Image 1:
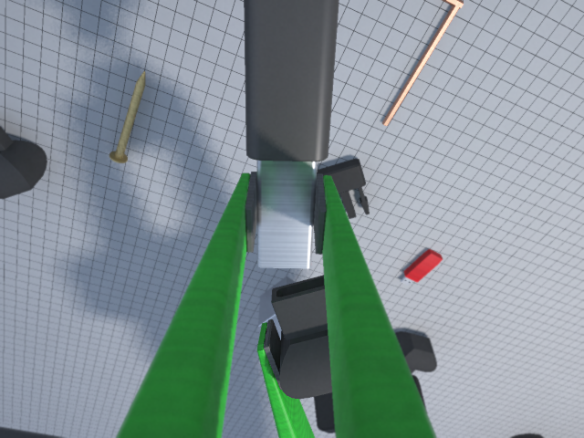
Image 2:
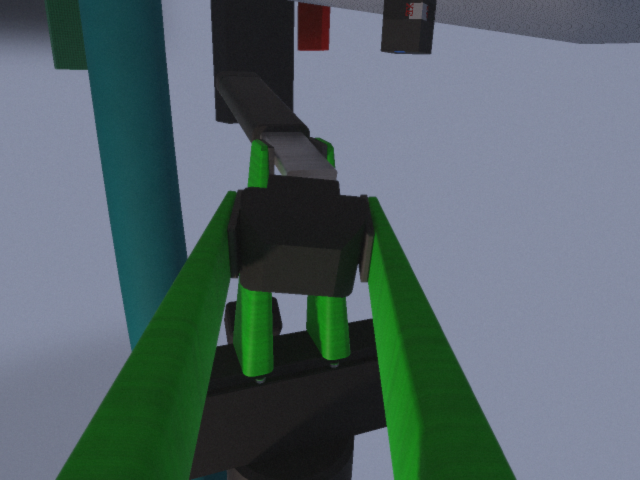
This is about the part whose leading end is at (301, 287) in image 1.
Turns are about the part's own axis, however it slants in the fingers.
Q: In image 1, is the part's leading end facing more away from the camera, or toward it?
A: toward
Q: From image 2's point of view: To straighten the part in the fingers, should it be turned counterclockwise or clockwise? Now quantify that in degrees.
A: counterclockwise, 3°
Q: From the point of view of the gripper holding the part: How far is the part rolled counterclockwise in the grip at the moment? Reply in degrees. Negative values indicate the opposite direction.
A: -3
